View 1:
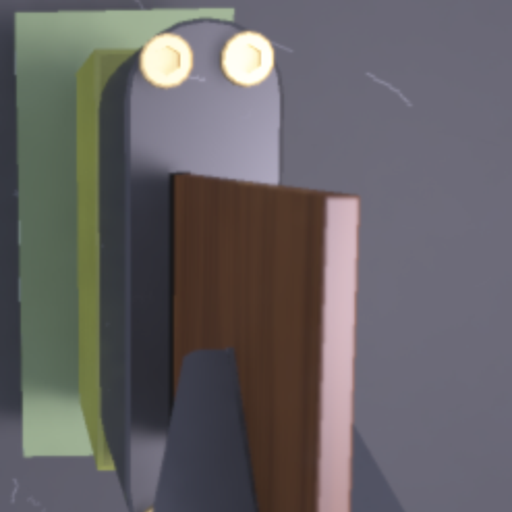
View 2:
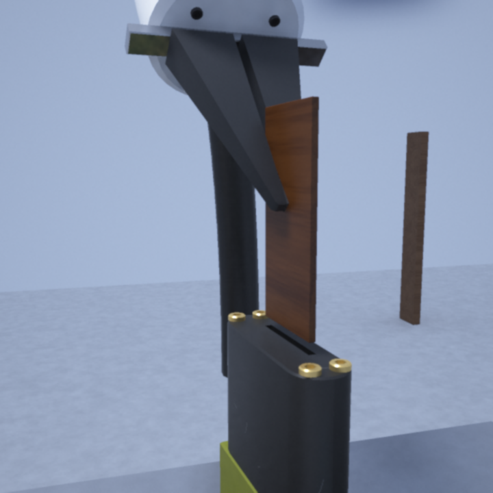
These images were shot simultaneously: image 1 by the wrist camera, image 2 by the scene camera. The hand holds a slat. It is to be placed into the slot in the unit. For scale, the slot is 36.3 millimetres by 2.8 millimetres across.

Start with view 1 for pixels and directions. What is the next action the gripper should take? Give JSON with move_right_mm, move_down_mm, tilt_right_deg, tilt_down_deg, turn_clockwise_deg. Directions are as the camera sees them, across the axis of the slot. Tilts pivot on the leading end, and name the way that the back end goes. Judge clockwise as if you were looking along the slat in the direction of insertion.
{"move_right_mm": 0.0, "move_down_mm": 0.0, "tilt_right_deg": 0, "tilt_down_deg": 0, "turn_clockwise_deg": 0}
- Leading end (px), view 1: [183, 313]
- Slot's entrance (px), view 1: [179, 309]
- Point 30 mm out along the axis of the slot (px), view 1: [214, 342]
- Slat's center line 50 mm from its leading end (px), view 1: [256, 381]
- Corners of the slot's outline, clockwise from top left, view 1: [169, 172], [190, 171], [189, 440], [168, 441]
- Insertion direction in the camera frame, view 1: [0.01, -0.18, 0.98]
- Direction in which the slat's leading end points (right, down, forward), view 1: [0.00, -0.19, 0.98]
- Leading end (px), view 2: [288, 328]
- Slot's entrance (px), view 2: [288, 338]
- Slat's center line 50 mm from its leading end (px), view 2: [289, 187]
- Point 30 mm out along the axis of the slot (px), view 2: [289, 256]
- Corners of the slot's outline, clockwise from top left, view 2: [264, 325], [271, 324], [316, 354], [308, 355]
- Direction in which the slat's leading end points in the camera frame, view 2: [0.00, 0.99, 0.15]
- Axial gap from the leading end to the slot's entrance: 4 mm
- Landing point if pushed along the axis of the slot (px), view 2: [288, 338]
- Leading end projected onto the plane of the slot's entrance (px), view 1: [179, 309]
